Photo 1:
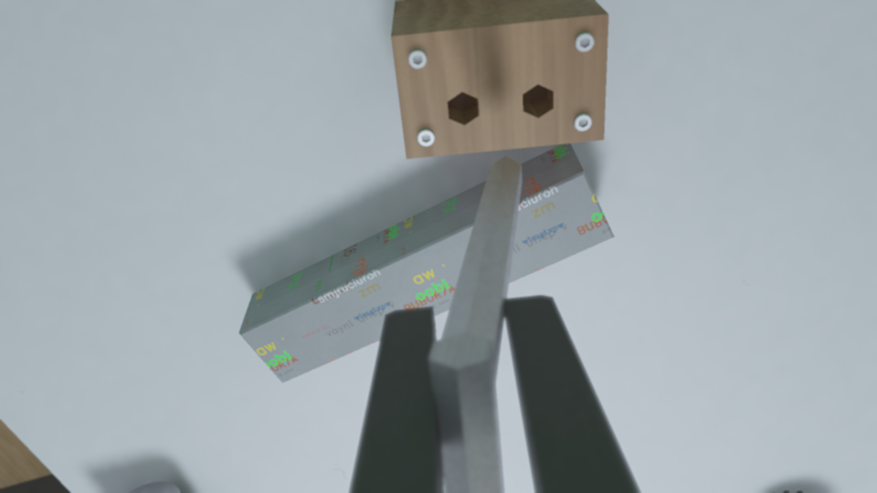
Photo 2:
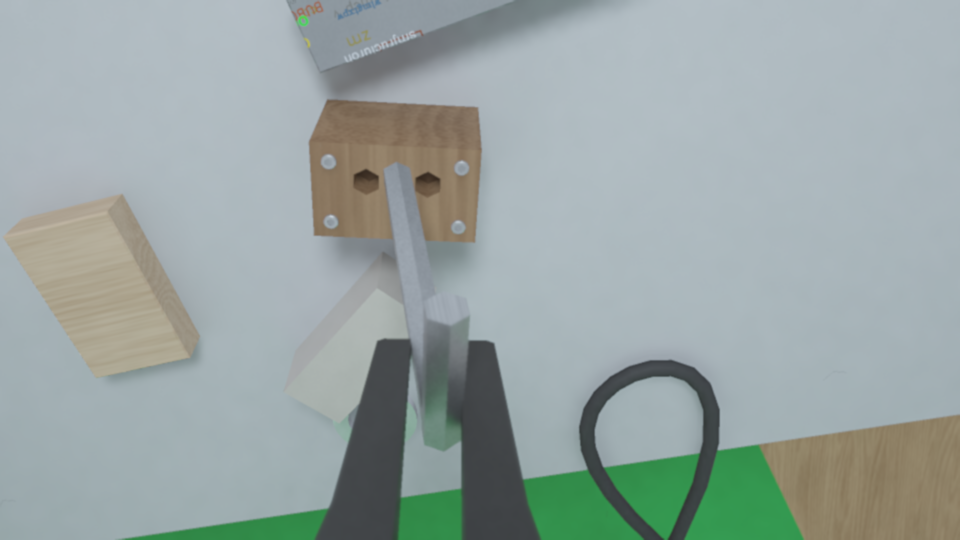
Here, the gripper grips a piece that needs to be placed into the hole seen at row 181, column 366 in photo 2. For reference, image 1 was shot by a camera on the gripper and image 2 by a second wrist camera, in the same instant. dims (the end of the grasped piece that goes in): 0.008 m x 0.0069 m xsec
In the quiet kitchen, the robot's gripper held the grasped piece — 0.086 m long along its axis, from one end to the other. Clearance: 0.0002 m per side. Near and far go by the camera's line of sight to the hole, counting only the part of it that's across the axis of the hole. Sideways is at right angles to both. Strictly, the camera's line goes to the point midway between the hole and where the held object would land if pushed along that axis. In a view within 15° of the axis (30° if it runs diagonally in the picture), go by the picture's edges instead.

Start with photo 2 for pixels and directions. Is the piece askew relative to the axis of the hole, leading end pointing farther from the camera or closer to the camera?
Closer

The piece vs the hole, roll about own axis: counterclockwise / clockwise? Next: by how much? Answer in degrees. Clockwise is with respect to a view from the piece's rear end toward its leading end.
1° counterclockwise

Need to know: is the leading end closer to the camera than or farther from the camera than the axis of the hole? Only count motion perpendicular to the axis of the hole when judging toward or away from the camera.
Closer

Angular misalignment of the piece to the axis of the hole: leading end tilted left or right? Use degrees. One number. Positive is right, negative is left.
-11

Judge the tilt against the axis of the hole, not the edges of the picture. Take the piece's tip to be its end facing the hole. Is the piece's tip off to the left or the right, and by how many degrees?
The left, 11°

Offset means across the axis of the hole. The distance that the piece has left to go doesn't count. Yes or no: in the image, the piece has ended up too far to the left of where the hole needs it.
No

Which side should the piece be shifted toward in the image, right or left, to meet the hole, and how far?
Left, 7.7 mm
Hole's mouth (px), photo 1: (538, 101)
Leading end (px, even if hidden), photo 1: (506, 172)
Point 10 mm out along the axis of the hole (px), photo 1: (544, 116)
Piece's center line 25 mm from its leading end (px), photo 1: (498, 210)
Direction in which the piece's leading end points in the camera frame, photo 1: [0.16, -0.39, 0.91]
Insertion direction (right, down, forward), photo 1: [-0.02, -0.52, 0.85]
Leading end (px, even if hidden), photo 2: (396, 173)
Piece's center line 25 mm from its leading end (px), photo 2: (407, 231)
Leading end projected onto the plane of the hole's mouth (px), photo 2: (400, 150)
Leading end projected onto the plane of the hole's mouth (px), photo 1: (499, 144)

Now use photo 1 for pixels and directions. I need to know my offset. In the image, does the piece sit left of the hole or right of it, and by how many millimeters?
Left of it, 12.1 mm

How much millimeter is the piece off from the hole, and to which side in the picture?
12.1 mm to the left

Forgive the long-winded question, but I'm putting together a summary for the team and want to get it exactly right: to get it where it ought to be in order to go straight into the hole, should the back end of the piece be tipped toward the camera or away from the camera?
Away
